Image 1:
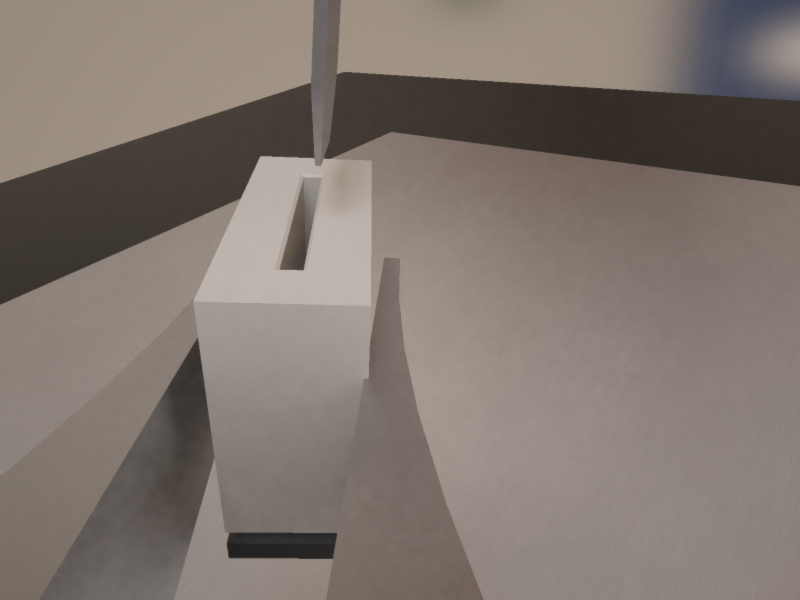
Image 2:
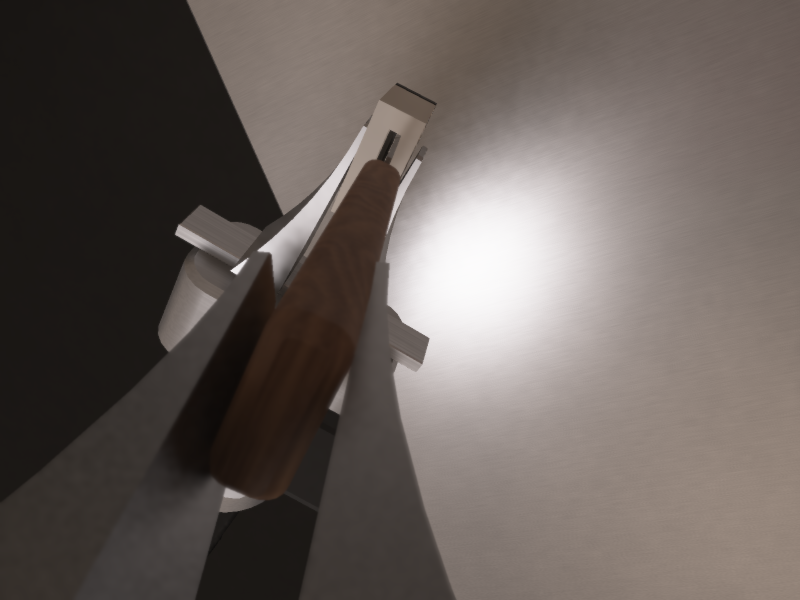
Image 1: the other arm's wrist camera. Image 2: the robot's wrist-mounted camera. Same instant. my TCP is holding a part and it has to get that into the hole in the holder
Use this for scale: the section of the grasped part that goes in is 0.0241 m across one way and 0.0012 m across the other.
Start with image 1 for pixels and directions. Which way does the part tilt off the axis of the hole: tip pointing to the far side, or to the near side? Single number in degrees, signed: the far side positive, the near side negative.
-7
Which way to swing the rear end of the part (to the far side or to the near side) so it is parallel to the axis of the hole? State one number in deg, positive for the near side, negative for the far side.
7
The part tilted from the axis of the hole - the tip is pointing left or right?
Left
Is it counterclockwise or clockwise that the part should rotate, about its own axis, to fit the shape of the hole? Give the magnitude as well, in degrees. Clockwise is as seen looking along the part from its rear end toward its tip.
0 degrees
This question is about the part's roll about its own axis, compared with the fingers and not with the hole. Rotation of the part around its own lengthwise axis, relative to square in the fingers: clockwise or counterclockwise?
Clockwise
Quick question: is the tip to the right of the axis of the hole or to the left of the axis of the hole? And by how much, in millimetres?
2.3 mm right
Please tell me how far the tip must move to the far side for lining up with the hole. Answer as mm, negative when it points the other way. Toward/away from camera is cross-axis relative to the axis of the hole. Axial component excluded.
-2.7
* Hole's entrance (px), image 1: (303, 214)
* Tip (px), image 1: (322, 151)
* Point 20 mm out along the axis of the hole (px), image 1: (297, 18)
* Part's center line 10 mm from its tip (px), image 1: (327, 54)
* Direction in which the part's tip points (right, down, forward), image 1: [-0.09, 0.91, 0.40]
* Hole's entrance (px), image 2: (376, 169)
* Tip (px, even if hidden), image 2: (382, 169)
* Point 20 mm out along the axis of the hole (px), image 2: (363, 188)
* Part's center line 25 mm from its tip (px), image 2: (375, 186)
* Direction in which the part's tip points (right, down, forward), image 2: [0.05, -0.37, 0.93]
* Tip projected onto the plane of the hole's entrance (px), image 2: (386, 163)
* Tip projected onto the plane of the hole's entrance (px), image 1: (323, 204)
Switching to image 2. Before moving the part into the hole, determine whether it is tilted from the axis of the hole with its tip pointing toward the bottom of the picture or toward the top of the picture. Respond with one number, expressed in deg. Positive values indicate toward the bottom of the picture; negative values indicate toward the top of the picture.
6
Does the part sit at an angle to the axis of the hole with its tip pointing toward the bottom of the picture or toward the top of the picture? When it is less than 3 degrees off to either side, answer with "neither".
Down
